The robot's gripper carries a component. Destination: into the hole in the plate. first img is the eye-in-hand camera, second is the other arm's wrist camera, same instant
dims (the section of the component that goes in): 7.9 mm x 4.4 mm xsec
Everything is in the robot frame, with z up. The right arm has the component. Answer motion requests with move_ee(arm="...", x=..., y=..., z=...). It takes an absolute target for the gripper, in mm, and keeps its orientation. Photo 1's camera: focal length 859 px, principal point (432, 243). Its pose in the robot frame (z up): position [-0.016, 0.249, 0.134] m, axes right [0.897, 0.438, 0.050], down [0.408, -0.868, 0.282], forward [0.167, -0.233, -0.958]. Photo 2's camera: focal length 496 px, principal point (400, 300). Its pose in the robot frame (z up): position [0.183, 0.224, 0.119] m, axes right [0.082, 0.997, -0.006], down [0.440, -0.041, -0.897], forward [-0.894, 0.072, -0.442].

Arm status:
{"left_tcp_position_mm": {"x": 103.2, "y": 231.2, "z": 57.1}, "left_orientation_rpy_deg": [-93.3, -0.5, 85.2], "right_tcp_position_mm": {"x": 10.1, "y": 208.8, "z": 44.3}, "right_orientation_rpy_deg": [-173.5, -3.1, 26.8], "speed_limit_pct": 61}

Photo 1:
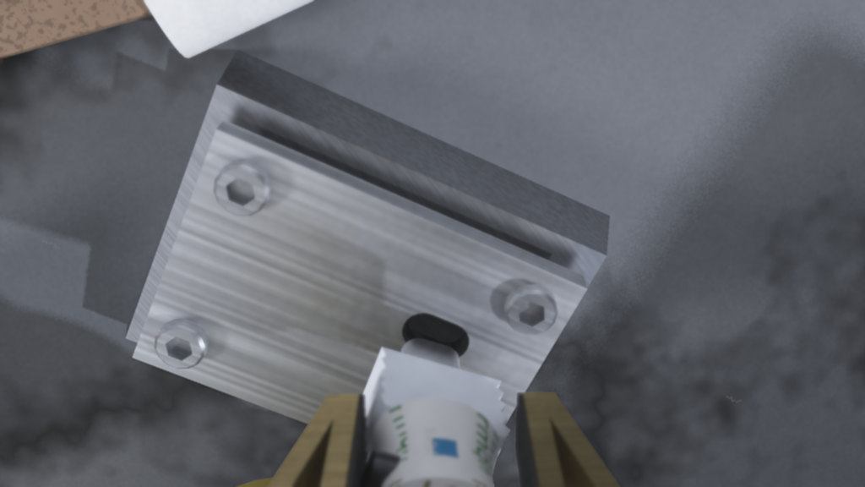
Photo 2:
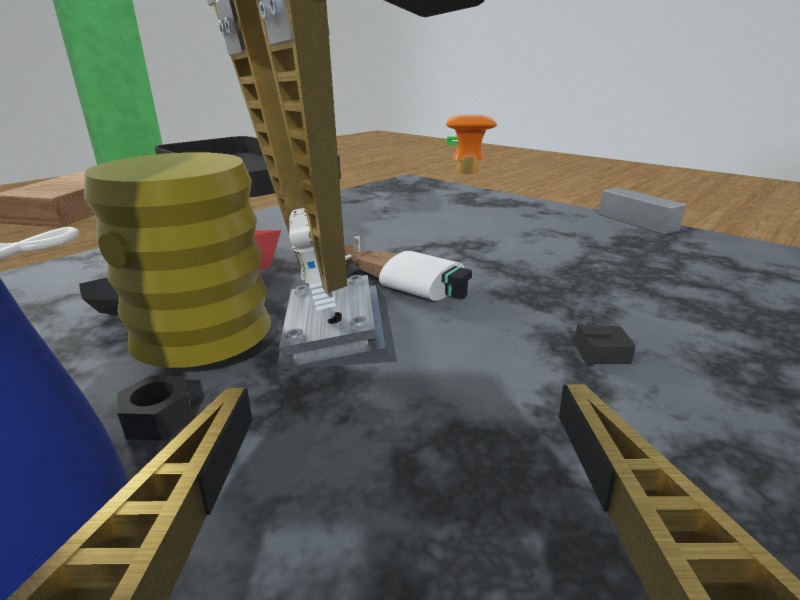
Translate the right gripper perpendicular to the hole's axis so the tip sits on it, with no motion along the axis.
move_ee(arm="right", x=10.1, y=210.5, z=44.6)
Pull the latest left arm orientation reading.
[-93.3, -0.5, 85.2]
